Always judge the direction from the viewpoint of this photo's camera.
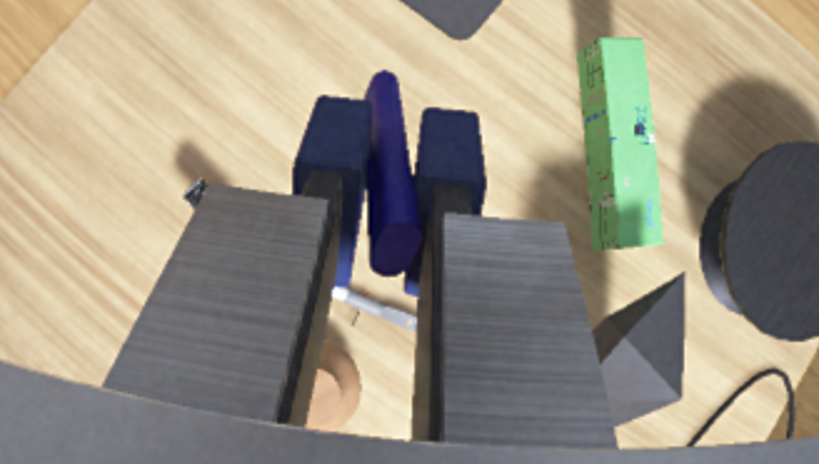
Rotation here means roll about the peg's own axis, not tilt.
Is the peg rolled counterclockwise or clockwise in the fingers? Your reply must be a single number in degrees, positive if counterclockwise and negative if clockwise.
-15
